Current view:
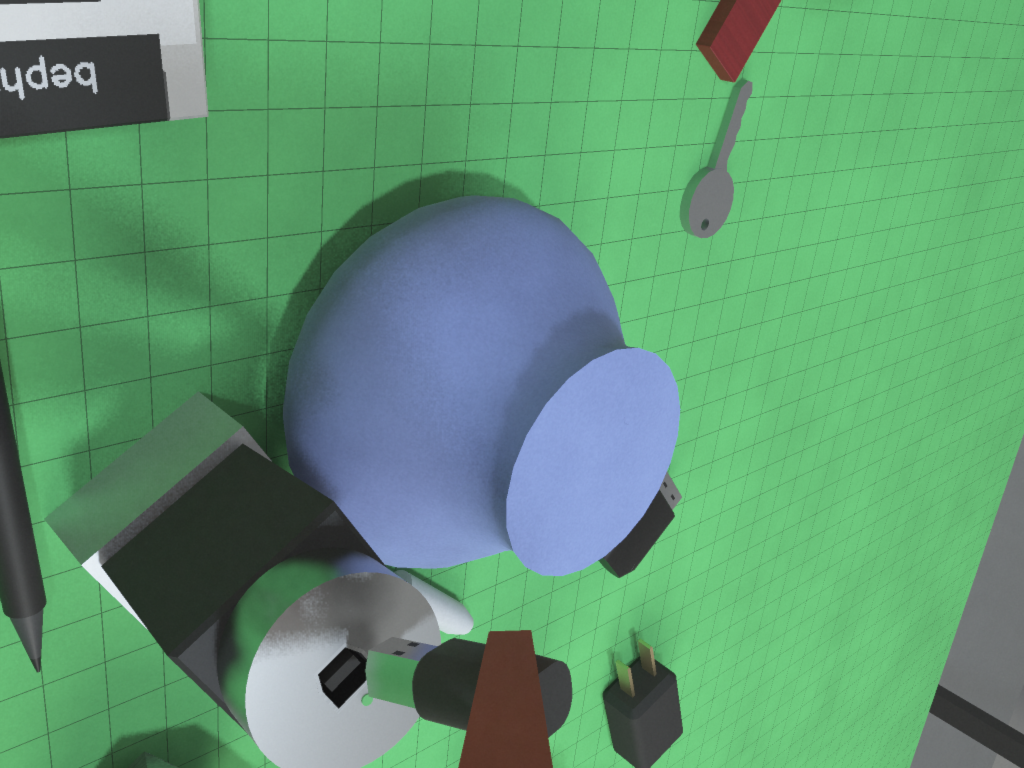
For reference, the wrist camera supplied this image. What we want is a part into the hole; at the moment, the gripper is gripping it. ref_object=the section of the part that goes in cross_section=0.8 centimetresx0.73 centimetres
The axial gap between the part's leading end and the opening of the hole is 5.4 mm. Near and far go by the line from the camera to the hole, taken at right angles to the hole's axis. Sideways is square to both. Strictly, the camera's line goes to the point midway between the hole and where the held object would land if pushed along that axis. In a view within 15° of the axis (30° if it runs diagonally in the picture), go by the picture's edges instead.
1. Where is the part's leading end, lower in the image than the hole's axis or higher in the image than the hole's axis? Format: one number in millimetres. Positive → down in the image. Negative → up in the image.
-5.1

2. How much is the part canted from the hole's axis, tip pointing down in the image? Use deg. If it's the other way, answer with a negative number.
+20

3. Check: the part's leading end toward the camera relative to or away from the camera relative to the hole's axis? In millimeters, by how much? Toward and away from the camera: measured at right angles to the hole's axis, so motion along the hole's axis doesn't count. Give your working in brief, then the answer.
Tip at (381, 664), hole at (344, 675)
Gap along the axis ≈ 5.4 mm
Pushed straight in, it lands at (366, 651)
Its miss has a component of 1.3 px away from the camera
Scale that way ≈ 4.89 px/mm
Offset = 1.3 / 4.89 = 0.3 mm
Answer: Away, 0.3 mm

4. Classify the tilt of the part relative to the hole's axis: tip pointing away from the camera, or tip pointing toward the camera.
Toward

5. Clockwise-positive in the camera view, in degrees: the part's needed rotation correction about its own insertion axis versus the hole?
-33°

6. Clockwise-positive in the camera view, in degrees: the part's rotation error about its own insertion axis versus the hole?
33°
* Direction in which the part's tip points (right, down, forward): [-0.82, -0.01, 0.58]
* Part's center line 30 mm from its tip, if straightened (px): (483, 752)
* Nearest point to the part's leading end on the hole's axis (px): (359, 688)
